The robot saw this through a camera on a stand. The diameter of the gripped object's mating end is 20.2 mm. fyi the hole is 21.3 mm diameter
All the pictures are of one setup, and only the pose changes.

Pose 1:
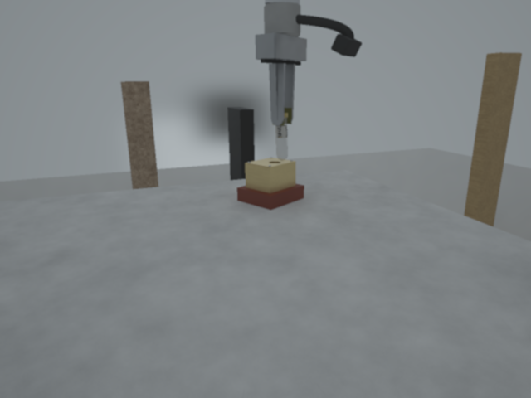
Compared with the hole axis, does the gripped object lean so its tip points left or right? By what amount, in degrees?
right, 2°
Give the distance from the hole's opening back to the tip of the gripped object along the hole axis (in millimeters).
4.0 mm

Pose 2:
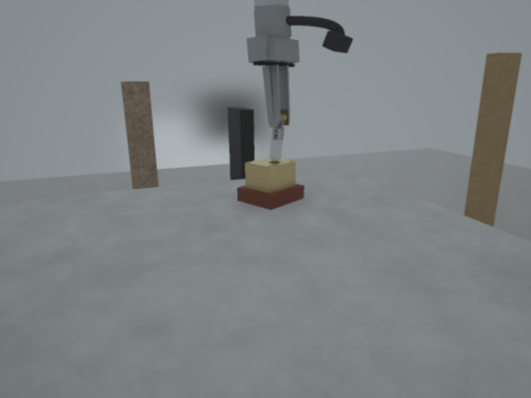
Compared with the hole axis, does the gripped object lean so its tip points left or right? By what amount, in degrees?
left, 6°
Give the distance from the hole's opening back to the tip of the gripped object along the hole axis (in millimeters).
1.9 mm

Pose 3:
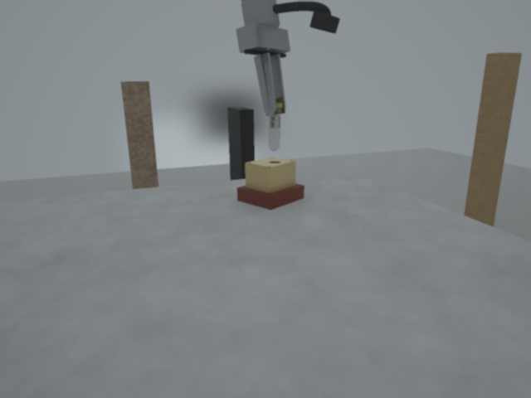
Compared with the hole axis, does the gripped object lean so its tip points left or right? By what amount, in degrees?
left, 2°
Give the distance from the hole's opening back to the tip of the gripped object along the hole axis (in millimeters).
20.4 mm

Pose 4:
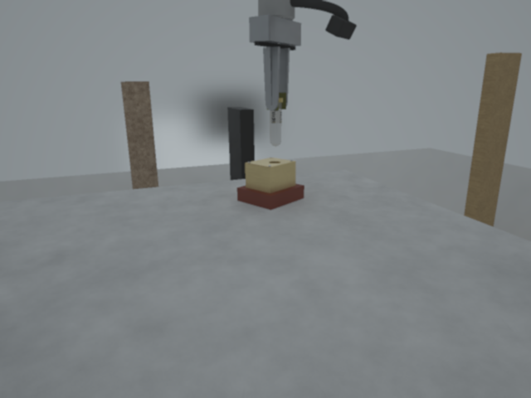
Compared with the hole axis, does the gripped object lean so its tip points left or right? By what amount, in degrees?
0°
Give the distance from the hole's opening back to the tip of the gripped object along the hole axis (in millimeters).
29.1 mm

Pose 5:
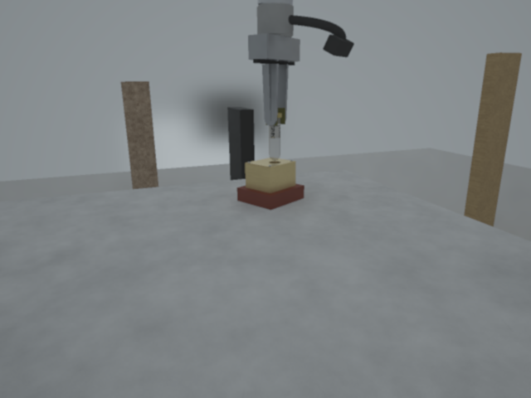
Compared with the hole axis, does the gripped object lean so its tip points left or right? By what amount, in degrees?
0°
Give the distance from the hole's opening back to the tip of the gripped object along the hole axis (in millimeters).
3.7 mm
